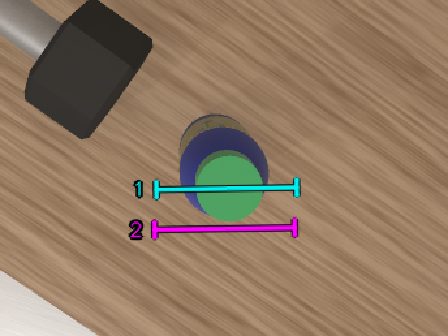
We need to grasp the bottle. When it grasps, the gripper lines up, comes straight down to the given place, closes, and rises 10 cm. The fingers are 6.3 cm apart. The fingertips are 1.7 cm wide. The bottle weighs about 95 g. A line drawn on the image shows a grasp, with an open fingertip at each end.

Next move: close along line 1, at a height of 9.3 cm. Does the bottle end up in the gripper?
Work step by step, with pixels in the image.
Open fingertips: (156, 189) and (296, 187)
Way in: clear.
The fingers overlap it by 2.1 cm from their tips.
Width at the pads: 2.9 cm
Once gripped, the pads press on it about 25° from head-on.
Weight: about 95 g
Center of mass: (220, 163), 0.4 cm horizontally from the middle of where it's gripped
The pads can hold that.
Answer: Yes
